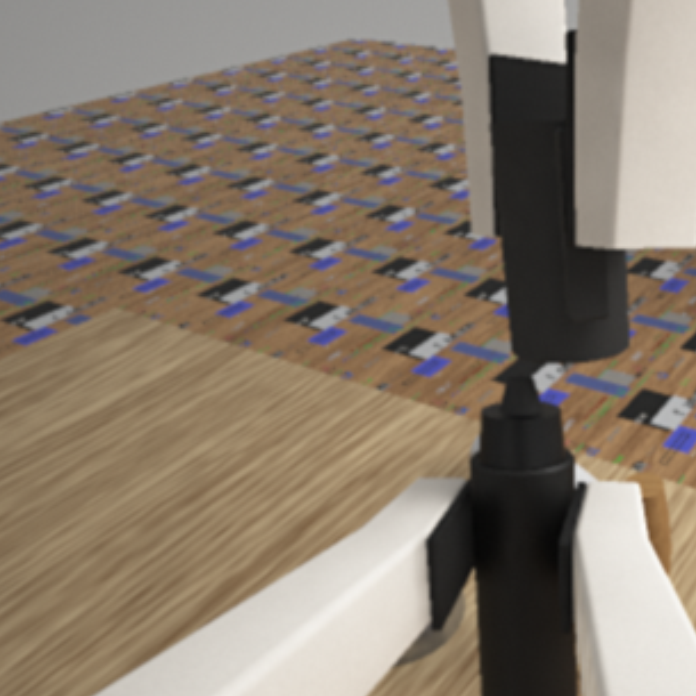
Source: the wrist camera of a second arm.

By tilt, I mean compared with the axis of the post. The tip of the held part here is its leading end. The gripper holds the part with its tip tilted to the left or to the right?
The tip is tilted to the right.
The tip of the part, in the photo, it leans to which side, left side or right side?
right
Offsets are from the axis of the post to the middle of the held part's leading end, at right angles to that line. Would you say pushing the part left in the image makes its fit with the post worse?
No
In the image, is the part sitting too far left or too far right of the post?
Right
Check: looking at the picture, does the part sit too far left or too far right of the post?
Too far right
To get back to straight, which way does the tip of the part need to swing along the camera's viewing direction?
Toward the camera
